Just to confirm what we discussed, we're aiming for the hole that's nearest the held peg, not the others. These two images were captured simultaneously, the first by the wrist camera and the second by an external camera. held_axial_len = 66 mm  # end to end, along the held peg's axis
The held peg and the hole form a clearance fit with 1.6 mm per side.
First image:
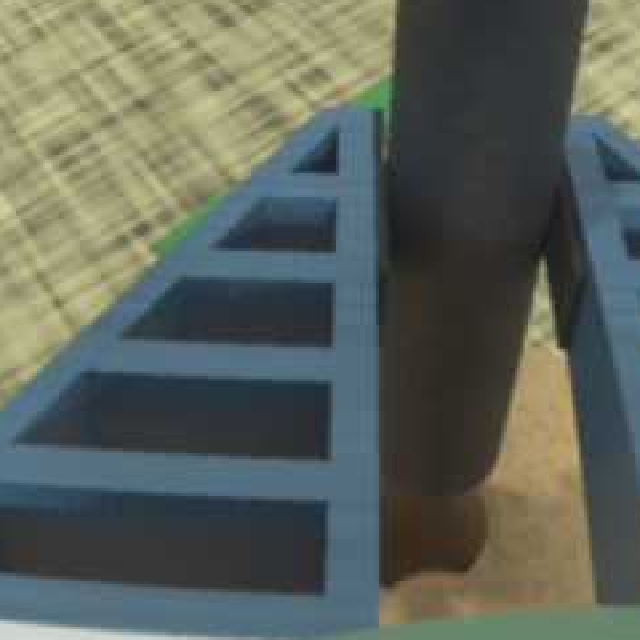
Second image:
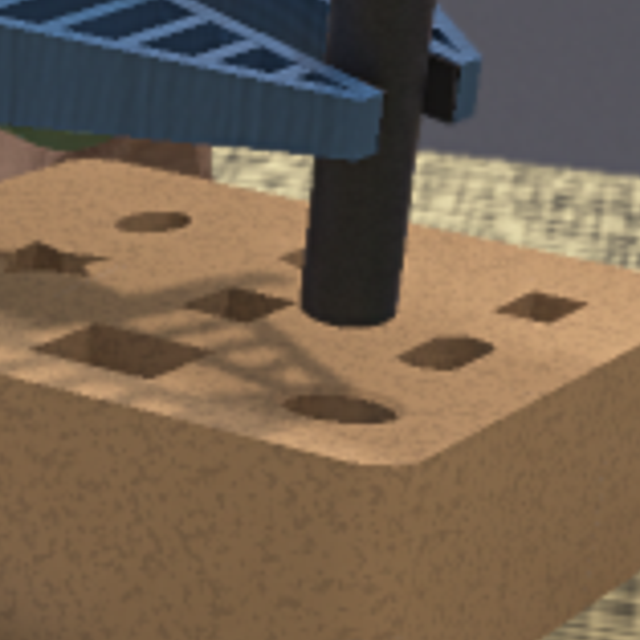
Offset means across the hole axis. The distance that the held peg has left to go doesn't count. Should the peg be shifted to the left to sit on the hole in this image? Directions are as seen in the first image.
Yes

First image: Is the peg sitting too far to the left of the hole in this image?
No

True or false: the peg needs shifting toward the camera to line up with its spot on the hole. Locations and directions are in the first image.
True

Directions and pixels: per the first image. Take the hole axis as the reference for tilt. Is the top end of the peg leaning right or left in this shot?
Right.

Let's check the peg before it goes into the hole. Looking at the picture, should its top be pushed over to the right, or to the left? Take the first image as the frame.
Left

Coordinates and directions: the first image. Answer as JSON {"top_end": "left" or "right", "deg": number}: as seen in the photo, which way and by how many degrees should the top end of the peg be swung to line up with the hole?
{"top_end": "left", "deg": 9.5}

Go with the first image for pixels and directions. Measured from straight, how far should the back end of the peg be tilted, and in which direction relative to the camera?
4.9°, toward the camera

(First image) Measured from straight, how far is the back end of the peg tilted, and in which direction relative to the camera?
4.9°, away from the camera

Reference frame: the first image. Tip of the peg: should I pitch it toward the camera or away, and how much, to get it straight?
Away, 4.9°
